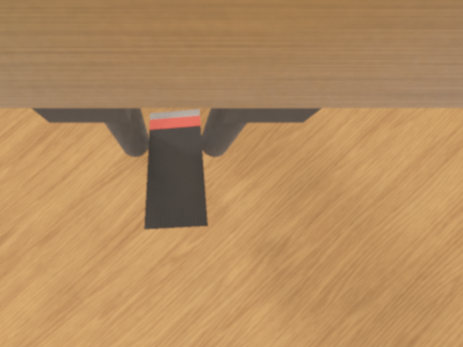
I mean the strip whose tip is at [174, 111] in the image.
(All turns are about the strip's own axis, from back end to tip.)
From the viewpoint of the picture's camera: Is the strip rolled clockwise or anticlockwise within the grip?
anticlockwise

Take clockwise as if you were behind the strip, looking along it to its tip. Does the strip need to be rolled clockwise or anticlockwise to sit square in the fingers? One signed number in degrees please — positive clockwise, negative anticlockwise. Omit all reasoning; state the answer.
7

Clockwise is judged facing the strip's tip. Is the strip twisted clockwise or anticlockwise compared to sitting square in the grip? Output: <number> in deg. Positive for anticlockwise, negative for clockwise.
-7

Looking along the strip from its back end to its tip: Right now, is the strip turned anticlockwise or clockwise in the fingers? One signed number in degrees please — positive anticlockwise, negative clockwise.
7
